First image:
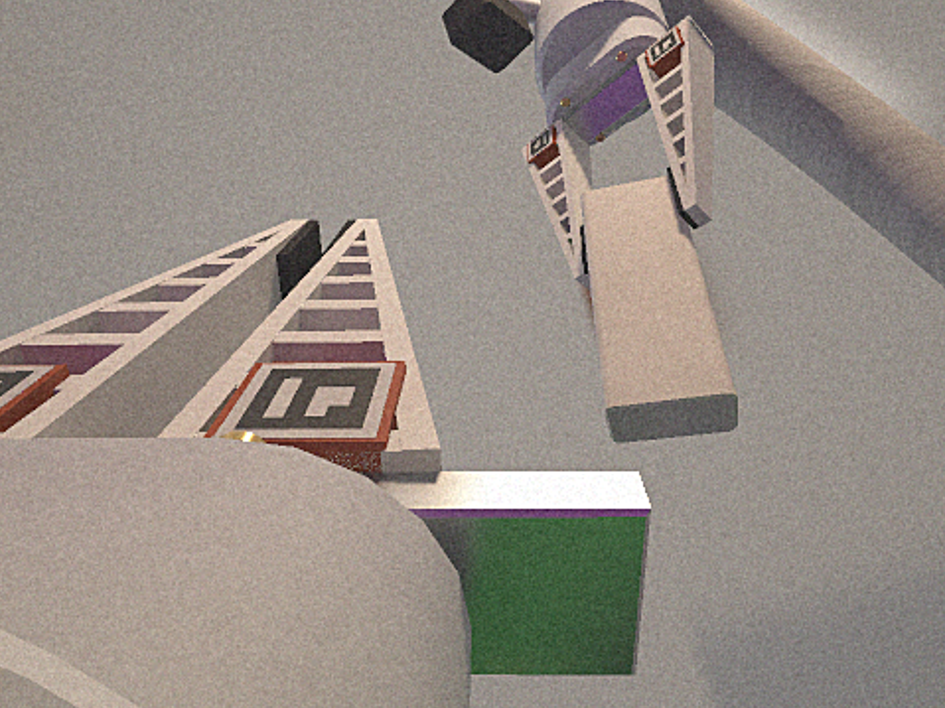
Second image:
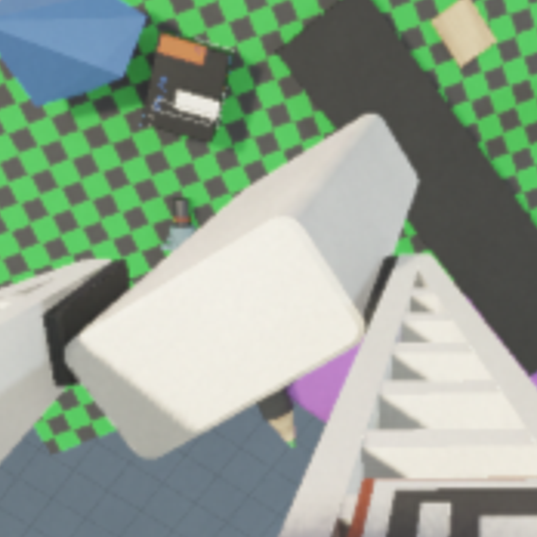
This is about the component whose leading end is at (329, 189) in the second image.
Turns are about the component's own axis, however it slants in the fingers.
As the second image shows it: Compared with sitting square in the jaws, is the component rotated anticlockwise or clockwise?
Anticlockwise

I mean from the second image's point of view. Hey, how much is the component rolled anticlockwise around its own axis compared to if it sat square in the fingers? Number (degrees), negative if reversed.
29
